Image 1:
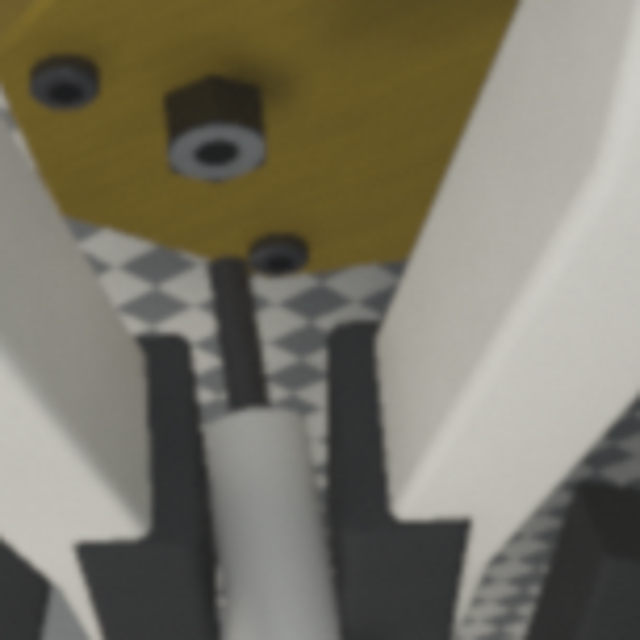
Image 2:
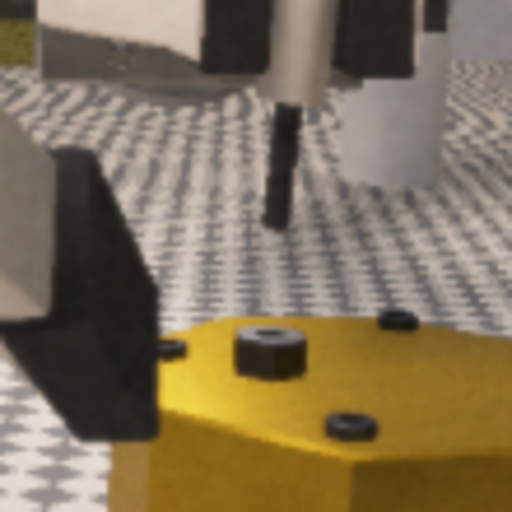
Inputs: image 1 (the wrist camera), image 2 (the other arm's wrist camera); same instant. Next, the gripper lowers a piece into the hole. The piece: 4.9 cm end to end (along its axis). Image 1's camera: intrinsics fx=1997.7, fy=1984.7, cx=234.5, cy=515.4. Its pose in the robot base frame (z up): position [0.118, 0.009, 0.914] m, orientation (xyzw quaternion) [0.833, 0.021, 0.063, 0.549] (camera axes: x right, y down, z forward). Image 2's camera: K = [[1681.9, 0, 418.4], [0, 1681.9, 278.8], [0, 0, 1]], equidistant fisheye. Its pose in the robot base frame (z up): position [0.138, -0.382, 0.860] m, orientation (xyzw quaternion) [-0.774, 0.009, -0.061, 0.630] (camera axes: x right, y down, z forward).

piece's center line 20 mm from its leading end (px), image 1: (256, 452)
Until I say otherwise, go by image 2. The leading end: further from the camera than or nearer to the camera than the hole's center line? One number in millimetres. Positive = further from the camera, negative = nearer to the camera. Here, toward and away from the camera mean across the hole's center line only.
2.9
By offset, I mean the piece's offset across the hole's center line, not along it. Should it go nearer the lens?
Yes
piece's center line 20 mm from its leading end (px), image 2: (292, 86)
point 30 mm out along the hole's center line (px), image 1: (242, 426)
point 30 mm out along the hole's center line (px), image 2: (285, 118)
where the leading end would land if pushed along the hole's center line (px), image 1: (215, 136)
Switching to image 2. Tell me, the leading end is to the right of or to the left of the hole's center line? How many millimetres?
0.5 mm left
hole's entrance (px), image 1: (217, 152)
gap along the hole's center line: 14.1 mm
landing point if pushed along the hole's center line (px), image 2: (267, 329)
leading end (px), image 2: (274, 229)
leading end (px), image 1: (227, 262)
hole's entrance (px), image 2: (271, 334)
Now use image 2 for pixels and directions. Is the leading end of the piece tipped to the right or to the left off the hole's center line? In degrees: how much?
3.0° left
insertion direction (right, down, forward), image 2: [-0.08, 0.98, 0.20]
